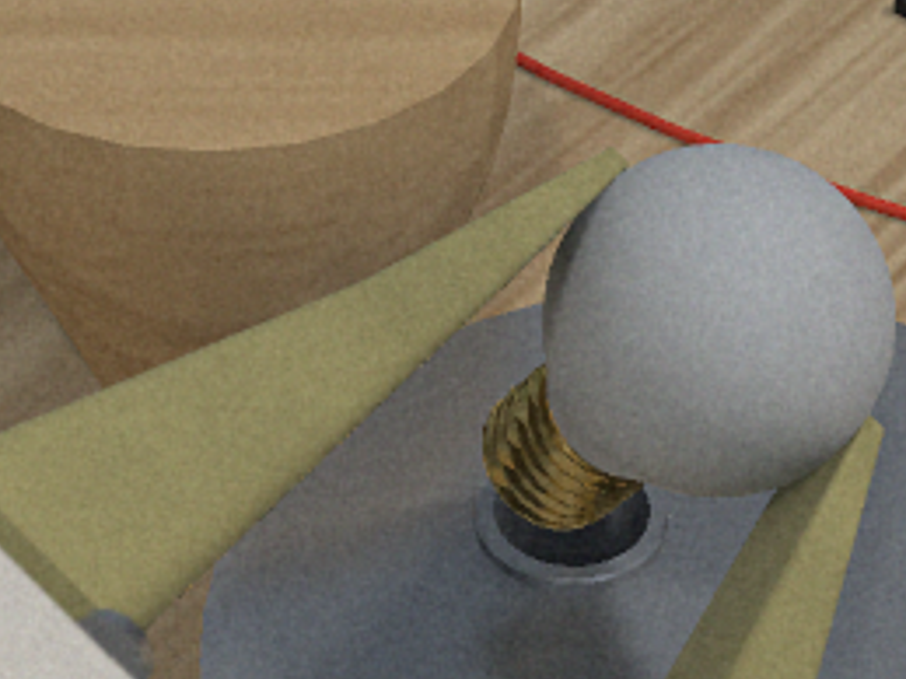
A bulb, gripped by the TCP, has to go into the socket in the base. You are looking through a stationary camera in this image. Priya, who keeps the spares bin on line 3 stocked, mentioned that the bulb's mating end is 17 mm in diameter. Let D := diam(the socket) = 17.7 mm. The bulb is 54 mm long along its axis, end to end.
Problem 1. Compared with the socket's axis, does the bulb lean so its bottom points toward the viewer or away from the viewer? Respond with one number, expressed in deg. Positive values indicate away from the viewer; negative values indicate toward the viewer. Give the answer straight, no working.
+20
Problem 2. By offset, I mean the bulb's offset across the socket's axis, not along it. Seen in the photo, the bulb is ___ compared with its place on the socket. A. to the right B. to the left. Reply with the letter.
B
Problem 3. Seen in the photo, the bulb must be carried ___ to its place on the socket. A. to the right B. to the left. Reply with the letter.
A
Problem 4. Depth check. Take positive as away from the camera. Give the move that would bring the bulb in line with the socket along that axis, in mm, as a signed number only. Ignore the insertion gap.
+4.3
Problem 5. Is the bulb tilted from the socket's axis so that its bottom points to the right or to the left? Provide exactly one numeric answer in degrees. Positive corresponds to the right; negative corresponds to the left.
-25
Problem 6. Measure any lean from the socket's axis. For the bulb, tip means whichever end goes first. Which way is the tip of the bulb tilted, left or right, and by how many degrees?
Left, 25 degrees
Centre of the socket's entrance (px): [572, 508]
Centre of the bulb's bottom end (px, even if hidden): [549, 460]
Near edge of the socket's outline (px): [569, 566]
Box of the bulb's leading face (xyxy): [484, 395, 612, 527]
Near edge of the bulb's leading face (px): [536, 522]
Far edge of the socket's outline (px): [574, 452]
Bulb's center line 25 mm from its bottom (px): [657, 371]
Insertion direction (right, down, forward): [-0.07, 0.72, 0.69]
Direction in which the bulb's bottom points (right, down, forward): [-0.49, 0.37, 0.79]
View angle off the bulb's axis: 34°
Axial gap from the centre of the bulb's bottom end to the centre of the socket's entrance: 11.8 mm
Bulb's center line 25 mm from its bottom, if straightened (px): [555, 286]
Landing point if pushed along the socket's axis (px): [546, 535]
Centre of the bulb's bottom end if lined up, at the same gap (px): [575, 433]
